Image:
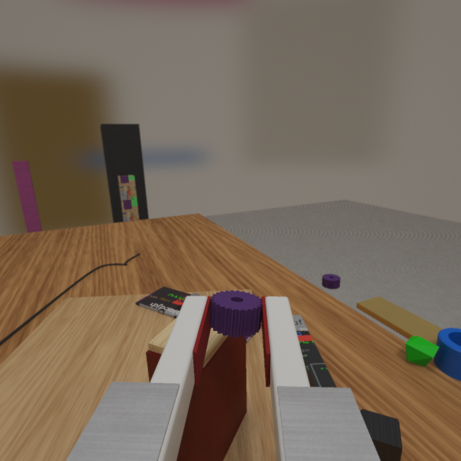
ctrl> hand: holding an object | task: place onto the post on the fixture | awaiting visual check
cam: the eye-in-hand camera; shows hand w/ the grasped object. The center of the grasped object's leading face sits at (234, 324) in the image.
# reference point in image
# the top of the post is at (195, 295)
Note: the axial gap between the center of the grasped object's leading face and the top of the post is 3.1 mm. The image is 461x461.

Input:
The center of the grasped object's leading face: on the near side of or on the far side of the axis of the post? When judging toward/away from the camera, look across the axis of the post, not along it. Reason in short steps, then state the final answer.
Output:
Bottom at (234, 324), post at (195, 295)
Gap along the axis ≈ 3.1 mm
Pushed straight on, it lands at (234, 330)
Its miss has a component of 37.0 px to the near side
Scale that way ≈ 0.97 px/mm
Offset = 37.0 / 0.97 = 38.1 mm
So: Near side
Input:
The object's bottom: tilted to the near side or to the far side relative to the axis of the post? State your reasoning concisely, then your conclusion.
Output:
If it were straight, the object would be seen about 57° from end-on
It's seen about 64° from end-on
Its top leans 64 - 57 = 7° to the far side, so its bottom points to the near side
So: Near side
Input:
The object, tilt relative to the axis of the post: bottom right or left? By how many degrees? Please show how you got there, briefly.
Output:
Bottom at (234, 324)
10 mm back along its center line: (236, 305)
If it were straight, that would be at (234, 306)
The difference has a component of 2.5 px right
At about 2.11 px/mm, that's 2.5 / 2.11 = 1.2 mm
Its top leans asin(1.2 / 10) = 7° that way, so its bottom points left
So: Left, 7°
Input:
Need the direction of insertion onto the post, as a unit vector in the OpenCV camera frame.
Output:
[0.03, 0.96, 0.27]
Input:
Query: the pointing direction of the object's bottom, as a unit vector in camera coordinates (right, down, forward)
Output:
[-0.08, 0.98, 0.16]
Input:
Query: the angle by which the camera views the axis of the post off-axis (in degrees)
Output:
62°
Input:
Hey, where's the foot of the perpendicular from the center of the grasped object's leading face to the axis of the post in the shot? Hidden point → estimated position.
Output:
(194, 290)
